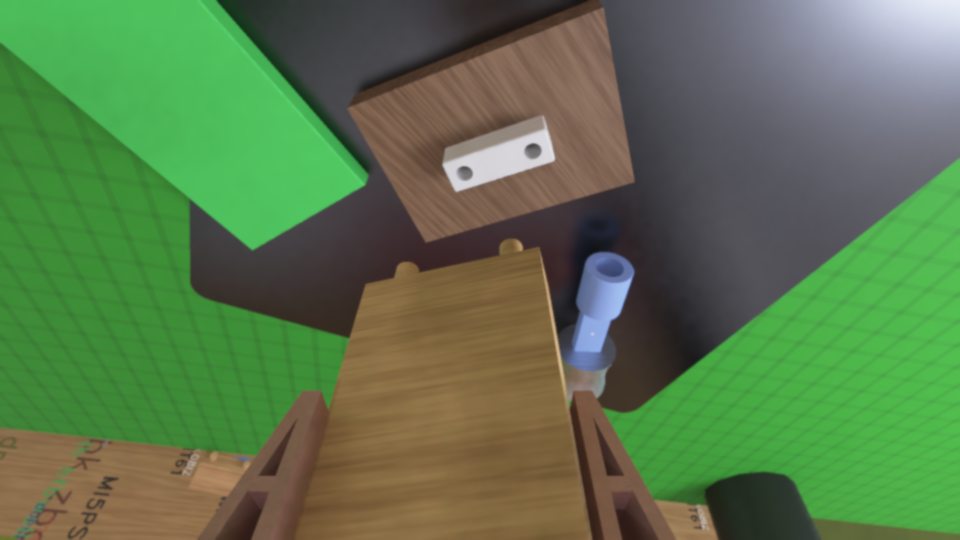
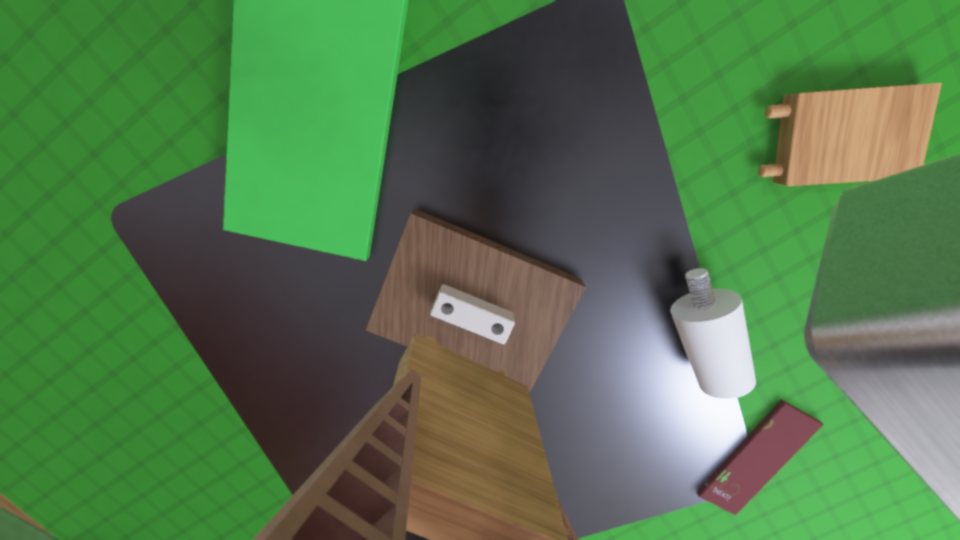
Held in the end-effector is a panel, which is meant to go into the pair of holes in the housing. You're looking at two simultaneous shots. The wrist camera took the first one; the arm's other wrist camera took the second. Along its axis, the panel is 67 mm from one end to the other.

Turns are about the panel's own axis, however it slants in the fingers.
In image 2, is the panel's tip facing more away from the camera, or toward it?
Away

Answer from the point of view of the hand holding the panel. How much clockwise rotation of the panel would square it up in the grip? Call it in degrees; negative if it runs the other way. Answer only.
15

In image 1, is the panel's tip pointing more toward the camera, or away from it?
Away

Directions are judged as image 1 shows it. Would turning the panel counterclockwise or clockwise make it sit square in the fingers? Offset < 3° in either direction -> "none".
Clockwise

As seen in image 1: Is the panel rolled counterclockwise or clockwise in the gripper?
Counterclockwise
